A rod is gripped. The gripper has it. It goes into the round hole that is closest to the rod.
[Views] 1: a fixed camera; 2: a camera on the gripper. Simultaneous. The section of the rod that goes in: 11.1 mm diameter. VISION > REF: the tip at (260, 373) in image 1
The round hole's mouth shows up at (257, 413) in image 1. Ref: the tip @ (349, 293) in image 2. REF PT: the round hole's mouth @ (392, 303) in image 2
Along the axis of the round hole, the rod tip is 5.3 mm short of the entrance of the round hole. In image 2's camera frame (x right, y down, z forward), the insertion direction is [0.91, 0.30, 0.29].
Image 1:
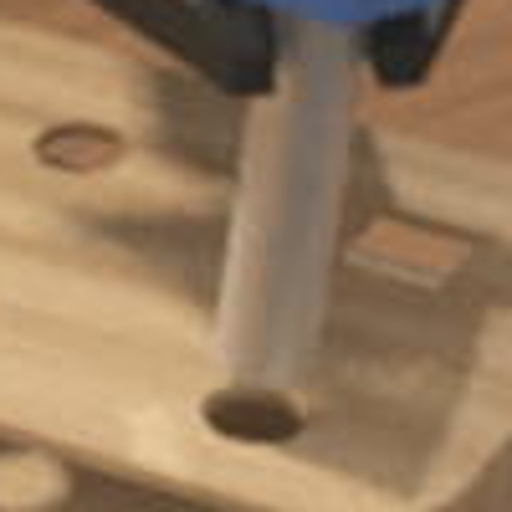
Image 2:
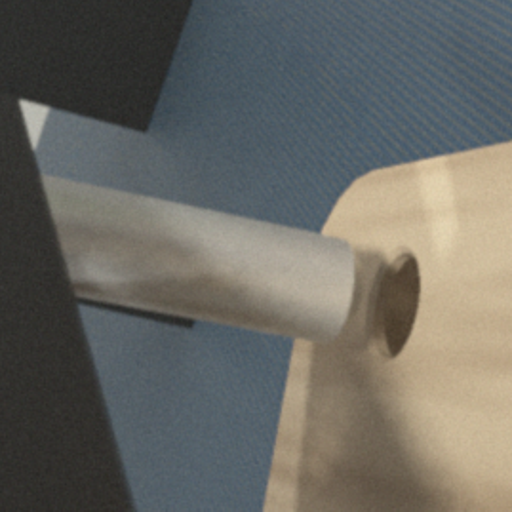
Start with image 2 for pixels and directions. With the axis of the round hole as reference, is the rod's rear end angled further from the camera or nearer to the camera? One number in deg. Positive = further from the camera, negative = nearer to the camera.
4

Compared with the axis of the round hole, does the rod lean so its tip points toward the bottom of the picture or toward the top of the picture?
Up

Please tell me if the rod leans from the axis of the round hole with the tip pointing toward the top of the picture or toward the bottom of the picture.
Up

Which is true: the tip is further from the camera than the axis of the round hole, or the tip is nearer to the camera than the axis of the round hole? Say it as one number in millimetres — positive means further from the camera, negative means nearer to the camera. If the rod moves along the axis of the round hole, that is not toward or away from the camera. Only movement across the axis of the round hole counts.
0.0

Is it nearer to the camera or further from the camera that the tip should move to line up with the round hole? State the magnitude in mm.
0.0 mm

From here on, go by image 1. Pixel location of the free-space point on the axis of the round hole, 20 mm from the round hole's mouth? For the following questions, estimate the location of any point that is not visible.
(269, 259)

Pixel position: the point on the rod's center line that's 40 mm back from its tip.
(311, 57)

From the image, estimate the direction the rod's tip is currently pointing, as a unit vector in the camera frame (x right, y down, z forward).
[-0.08, 0.74, 0.66]

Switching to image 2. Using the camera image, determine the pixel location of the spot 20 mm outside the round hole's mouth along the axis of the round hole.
(224, 263)

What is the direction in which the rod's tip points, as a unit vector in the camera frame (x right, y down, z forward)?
[0.94, 0.26, 0.24]

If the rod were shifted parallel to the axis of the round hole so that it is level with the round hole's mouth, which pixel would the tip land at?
(392, 304)

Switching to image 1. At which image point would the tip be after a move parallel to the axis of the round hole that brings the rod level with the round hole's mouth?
(257, 413)

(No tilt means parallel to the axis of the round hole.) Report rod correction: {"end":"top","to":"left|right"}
{"end":"top","to":"left"}

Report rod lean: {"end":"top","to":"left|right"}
{"end":"top","to":"right"}
